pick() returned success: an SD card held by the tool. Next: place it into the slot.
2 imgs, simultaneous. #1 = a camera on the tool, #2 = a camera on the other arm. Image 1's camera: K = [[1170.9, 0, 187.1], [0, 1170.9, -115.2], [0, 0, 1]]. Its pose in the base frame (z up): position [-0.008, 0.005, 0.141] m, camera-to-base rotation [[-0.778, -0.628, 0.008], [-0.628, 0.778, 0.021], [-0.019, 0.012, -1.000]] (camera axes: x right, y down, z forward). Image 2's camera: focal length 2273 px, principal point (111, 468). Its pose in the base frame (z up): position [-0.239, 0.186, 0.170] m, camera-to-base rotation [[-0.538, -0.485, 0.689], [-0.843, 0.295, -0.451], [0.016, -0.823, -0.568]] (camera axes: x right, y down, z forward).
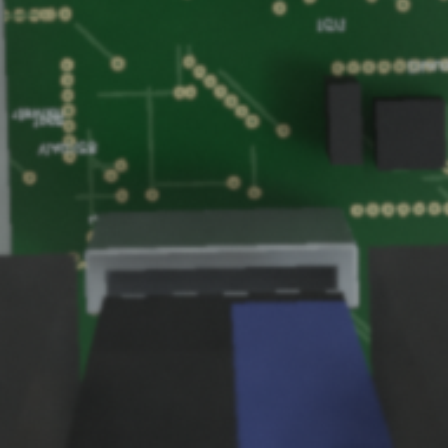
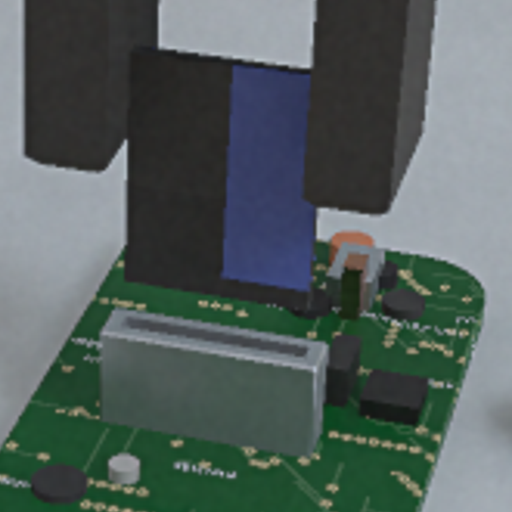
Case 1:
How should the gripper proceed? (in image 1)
It's lined up and straight, so slide it straight in.
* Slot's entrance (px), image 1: (221, 280)
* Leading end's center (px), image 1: (223, 303)
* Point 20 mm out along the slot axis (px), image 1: (223, 359)
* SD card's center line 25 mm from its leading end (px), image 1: (226, 420)
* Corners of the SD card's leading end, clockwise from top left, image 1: (103, 295), (343, 290), (343, 310), (104, 316)
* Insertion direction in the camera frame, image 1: [0.02, -0.01, 1.00]
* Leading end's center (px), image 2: (216, 293)
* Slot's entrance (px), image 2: (214, 336)
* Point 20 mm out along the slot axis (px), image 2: (220, 198)
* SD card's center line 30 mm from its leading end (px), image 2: (227, 76)
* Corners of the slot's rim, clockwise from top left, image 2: (125, 316), (309, 347), (304, 357), (119, 326)
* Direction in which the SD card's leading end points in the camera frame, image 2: [-0.02, 0.82, 0.57]
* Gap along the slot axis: 7 mm
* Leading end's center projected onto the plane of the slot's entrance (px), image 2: (214, 336)
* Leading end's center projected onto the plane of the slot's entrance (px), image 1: (222, 280)
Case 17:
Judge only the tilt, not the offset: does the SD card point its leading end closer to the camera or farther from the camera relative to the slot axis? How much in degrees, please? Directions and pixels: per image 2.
0 degrees
